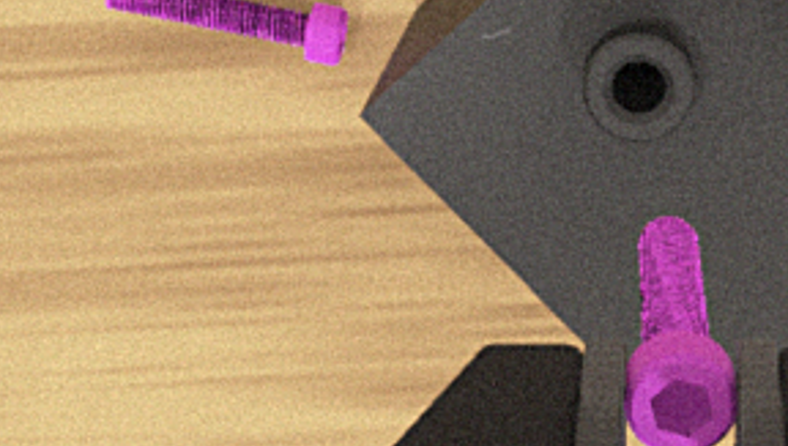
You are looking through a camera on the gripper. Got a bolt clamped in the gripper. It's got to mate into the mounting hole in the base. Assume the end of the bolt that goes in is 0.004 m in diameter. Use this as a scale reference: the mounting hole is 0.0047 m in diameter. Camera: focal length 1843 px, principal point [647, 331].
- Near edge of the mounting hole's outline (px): [640, 63]
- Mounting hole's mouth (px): [638, 90]
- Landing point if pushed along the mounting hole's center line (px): [671, 79]
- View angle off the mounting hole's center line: 17°
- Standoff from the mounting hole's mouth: 38 mm
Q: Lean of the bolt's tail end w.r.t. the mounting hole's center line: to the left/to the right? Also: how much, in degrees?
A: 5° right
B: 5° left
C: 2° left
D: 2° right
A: D
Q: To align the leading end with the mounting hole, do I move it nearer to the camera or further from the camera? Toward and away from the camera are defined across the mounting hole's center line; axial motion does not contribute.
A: Further
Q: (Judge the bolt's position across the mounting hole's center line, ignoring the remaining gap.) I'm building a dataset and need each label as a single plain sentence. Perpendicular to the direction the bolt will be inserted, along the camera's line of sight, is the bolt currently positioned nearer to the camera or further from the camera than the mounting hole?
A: It is positioned nearer to the camera.
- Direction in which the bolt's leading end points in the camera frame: [-0.02, -0.40, 0.91]
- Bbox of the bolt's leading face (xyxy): [639, 215, 697, 270]
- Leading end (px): [668, 243]
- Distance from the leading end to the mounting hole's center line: 3 mm
